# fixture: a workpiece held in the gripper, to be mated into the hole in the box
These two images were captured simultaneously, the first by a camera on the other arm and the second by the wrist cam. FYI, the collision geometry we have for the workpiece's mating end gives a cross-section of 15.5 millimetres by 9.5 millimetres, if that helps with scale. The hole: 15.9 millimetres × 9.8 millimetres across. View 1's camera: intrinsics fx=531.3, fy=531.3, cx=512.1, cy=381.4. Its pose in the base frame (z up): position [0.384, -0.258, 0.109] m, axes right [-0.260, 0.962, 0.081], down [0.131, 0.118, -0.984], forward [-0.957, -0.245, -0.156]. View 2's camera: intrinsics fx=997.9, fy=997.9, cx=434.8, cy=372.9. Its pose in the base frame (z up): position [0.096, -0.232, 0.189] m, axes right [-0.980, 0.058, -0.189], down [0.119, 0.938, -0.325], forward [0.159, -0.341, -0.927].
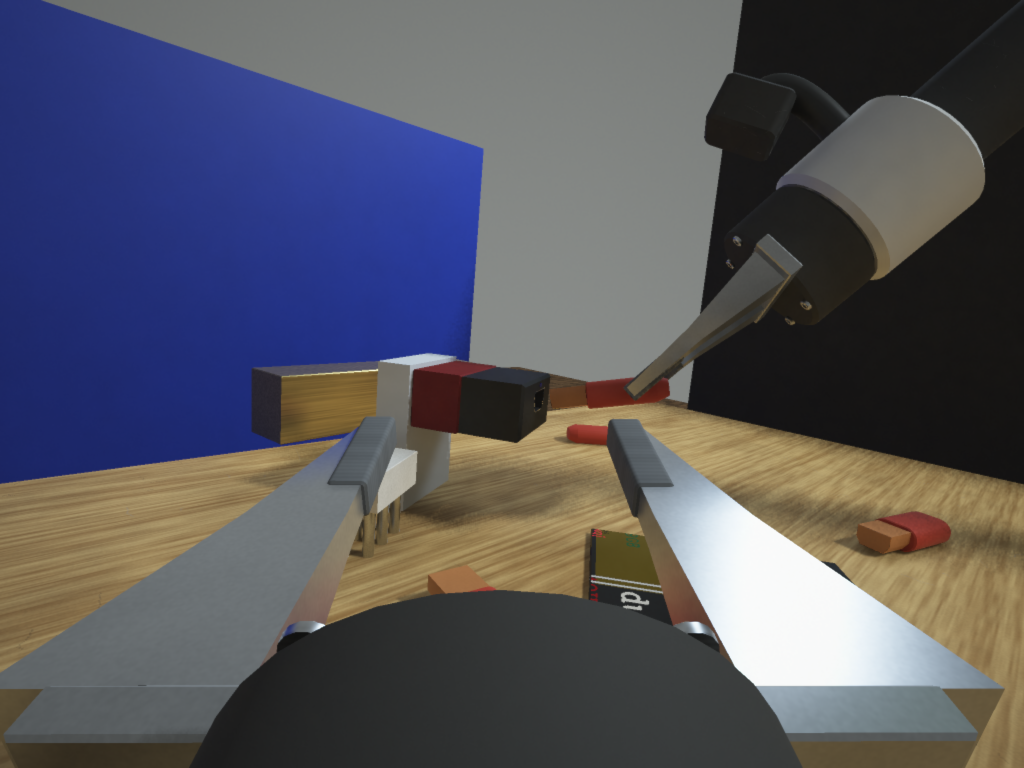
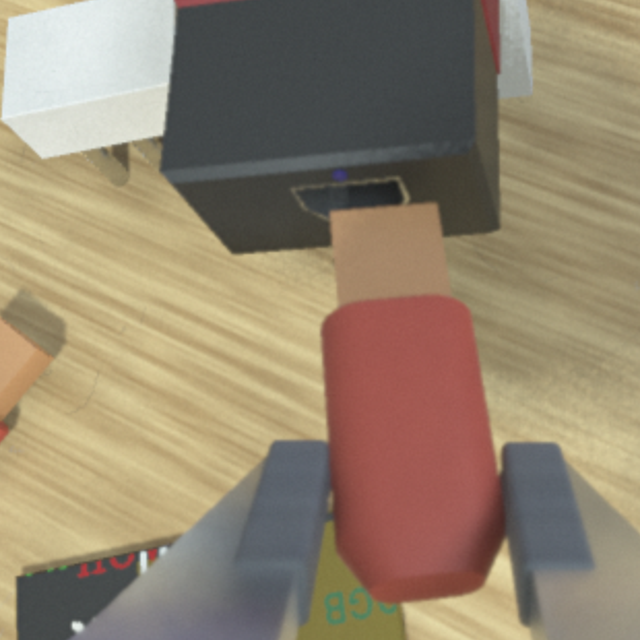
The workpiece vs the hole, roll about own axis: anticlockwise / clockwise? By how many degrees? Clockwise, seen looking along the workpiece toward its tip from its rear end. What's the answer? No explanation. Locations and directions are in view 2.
clockwise, 12°
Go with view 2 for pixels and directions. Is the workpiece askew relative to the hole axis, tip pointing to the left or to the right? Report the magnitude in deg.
left, 6°
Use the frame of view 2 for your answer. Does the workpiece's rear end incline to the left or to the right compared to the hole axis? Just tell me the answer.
right
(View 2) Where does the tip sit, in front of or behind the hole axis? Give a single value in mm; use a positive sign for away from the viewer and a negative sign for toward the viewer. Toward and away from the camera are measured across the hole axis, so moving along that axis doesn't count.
-2
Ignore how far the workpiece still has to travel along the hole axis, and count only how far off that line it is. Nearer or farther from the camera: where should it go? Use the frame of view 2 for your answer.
farther
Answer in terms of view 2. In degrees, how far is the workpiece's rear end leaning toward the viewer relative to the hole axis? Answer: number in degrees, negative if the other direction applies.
+14
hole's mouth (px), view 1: (538, 400)
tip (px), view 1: (551, 399)
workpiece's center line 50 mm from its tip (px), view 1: (653, 389)
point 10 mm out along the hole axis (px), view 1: (558, 403)
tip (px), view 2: (384, 227)
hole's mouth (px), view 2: (353, 200)
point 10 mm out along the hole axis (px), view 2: (351, 259)
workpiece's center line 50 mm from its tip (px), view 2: (421, 536)
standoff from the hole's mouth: 5 mm
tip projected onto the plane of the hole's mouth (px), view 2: (385, 196)
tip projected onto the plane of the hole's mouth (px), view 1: (541, 398)
